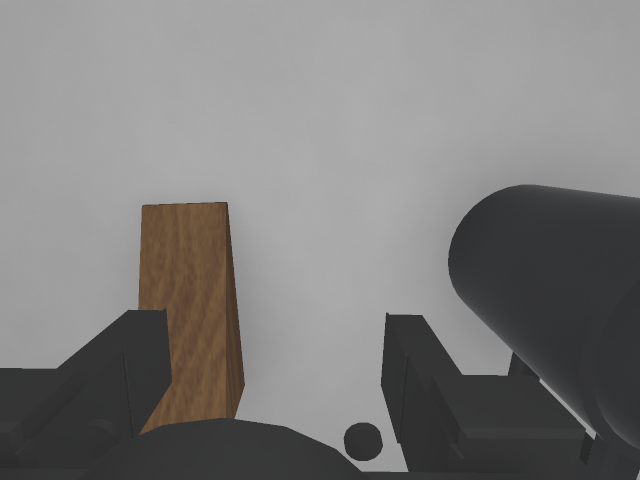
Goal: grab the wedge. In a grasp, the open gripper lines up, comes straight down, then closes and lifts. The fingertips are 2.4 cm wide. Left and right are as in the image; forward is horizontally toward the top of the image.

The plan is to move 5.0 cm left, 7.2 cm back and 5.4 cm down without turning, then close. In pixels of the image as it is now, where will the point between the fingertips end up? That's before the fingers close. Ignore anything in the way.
(189, 423)

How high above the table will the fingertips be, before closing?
1.9 cm

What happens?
It's held firmly, and lifts cleanly.

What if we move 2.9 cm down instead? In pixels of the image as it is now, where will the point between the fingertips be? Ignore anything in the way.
(285, 306)

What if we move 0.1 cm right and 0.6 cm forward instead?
(279, 328)
